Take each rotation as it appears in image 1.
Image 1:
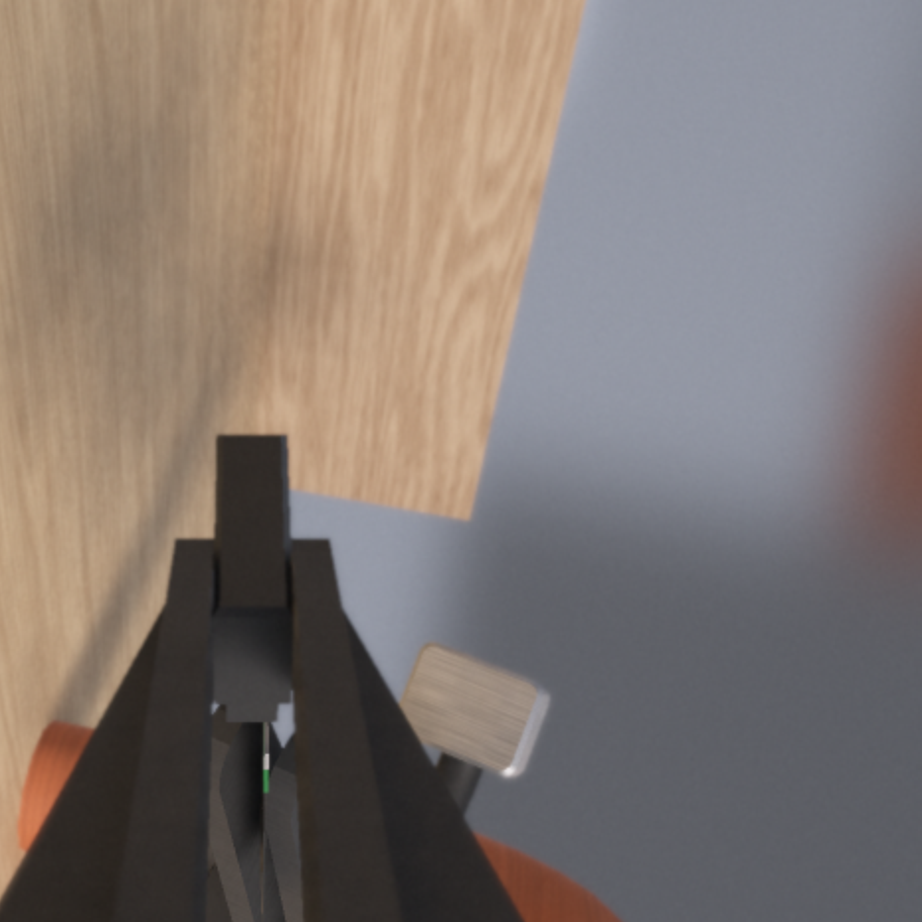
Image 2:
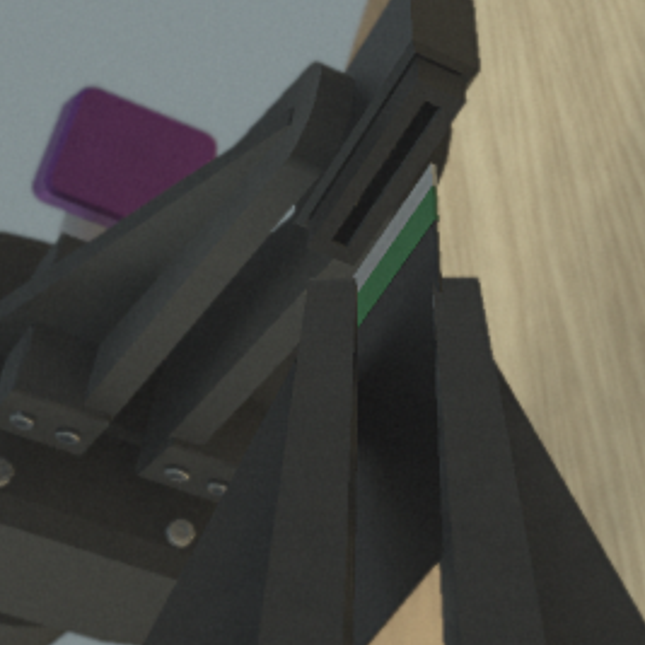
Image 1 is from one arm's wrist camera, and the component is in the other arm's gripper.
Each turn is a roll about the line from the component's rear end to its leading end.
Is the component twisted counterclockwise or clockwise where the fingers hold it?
Counterclockwise
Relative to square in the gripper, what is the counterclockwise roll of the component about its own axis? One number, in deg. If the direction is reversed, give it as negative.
29
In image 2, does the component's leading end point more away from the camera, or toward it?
Away
